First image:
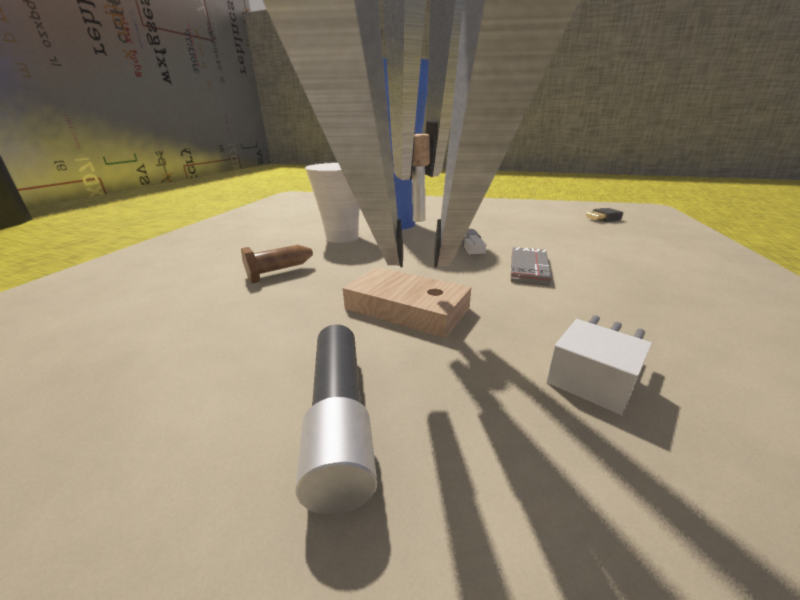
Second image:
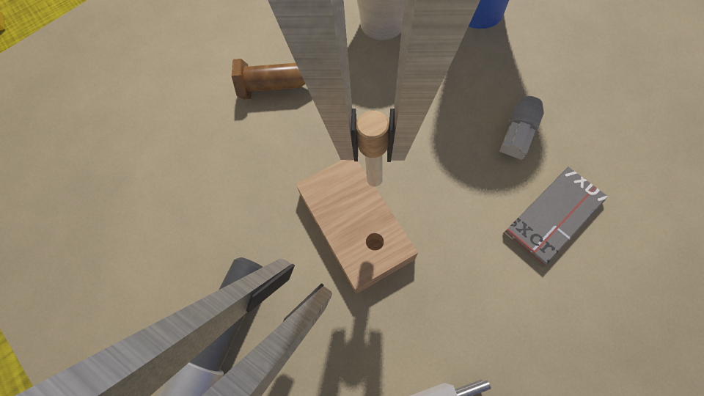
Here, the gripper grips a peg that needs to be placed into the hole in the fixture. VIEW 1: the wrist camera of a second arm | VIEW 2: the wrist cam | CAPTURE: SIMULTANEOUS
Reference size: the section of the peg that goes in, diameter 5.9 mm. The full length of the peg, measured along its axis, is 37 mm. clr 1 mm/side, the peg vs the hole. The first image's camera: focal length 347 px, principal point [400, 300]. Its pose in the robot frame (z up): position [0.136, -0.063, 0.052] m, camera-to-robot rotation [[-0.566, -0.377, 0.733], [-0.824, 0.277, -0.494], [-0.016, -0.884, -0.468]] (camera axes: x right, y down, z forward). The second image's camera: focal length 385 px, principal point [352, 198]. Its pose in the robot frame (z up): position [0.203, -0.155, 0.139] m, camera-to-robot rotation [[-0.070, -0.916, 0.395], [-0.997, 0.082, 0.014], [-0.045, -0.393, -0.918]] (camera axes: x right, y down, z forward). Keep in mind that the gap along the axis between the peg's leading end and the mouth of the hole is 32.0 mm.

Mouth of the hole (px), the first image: [435, 292]
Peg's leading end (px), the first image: [419, 220]
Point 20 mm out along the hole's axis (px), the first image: [436, 253]
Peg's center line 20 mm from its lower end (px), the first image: [418, 176]
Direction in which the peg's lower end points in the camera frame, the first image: [0.04, 0.88, 0.48]
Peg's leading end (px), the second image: [374, 179]
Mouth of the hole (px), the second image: [374, 241]
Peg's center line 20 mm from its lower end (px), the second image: [373, 152]
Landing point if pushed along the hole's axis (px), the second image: [374, 210]
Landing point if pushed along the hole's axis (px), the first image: [418, 281]

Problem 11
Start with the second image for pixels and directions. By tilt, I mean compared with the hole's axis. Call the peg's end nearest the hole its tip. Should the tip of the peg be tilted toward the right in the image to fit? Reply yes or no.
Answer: no

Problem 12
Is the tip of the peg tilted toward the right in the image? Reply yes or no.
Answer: yes

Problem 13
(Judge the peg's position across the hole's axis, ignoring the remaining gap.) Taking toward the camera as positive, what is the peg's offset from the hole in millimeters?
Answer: -14.6 mm

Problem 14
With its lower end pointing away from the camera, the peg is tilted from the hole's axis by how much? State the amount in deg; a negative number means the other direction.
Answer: 0
